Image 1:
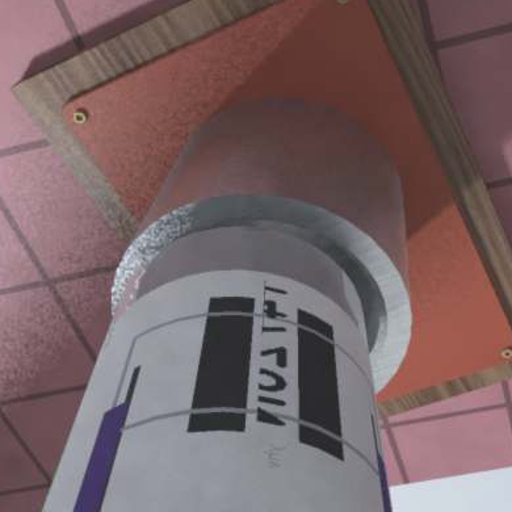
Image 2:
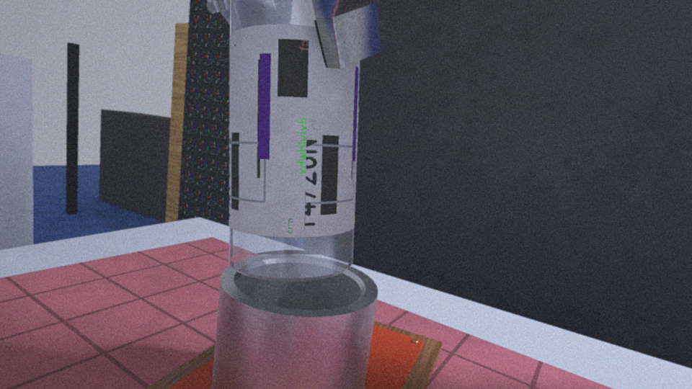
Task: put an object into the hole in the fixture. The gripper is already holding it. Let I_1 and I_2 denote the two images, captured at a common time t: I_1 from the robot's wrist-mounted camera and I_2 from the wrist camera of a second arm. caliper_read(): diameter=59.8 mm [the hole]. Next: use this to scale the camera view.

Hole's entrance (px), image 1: [262, 323]
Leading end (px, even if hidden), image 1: [243, 325]
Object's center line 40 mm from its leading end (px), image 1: [230, 463]
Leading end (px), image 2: [292, 263]
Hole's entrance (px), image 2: [301, 280]
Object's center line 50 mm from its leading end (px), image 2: [294, 156]
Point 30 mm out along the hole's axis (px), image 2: [307, 220]
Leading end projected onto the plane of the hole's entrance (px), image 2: [289, 284]
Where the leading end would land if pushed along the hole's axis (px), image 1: [250, 298]
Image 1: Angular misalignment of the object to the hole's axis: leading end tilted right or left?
Left
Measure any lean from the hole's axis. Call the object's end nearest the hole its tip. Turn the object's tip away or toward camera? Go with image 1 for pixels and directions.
toward
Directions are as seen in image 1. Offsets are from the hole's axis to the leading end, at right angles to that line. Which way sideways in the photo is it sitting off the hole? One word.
left
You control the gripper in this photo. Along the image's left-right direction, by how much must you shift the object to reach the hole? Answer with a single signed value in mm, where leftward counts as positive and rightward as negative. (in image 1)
-4.4 mm
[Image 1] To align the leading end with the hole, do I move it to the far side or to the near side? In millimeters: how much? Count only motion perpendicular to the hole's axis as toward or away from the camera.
Far side, 7.3 mm
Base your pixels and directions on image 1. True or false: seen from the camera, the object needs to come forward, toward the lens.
False
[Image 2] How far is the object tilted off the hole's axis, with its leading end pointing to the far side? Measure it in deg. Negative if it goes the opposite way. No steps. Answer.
-4.0
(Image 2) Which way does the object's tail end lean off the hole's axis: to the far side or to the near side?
Far side
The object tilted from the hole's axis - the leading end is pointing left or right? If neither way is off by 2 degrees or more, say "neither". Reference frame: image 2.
Right
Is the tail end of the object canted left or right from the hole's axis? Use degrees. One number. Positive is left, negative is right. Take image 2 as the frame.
+4.7
